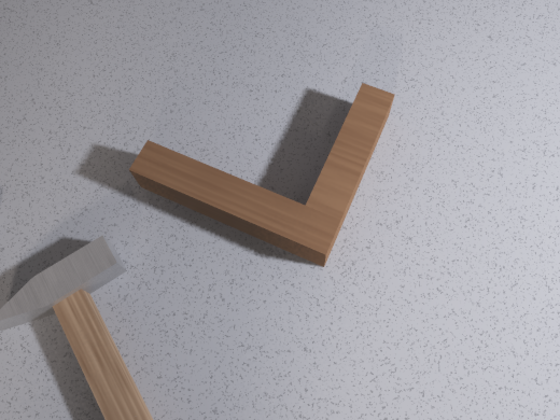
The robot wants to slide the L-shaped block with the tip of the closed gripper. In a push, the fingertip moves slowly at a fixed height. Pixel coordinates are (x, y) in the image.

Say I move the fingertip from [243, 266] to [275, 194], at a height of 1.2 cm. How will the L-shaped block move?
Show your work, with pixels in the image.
In the image, it goes mostly up.
The center of mass is at [283, 183].
The push's line passes through the center of mass.
Pushing up, through the center of mass, slides it with almost no turn.
Answer: It slides along with almost no turn.
